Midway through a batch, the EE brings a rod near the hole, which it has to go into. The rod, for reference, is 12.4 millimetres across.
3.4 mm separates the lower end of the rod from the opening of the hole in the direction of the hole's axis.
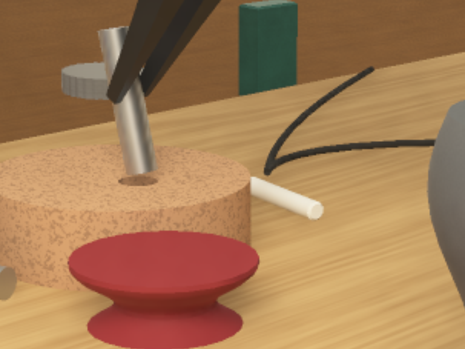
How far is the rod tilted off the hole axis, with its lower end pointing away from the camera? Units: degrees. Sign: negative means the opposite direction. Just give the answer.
-9
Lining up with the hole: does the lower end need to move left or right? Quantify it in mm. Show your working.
Lower end at (142, 171), hole at (138, 181)
Gap along the axis ≈ 3.4 mm
Pushed straight in, it lands at (142, 180)
Its miss has a component of 4.2 px right
Scale that way ≈ 2.64 px/mm
Offset = 4.2 / 2.64 = 1.6 mm
Answer: 1.6 mm left
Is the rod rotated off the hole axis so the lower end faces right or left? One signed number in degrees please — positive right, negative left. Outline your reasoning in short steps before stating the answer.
Lower end at (142, 171)
50 mm back along its center line: (117, 45)
If it were straight, that would be at (139, 45)
The difference has a component of 22.5 px left
At about 2.69 px/mm, that's 22.5 / 2.69 = 8.4 mm
Its top leans asin(8.4 / 50) = 10° that way, so its lower end points right
Answer: 10
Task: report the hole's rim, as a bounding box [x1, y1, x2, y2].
[118, 176, 157, 186]
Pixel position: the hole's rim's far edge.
(138, 176)
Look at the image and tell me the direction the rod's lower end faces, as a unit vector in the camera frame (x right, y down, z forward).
[0.14, 0.97, 0.20]
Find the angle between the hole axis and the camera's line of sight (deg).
75
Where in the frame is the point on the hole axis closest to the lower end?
(137, 172)
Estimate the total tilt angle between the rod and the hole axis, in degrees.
13
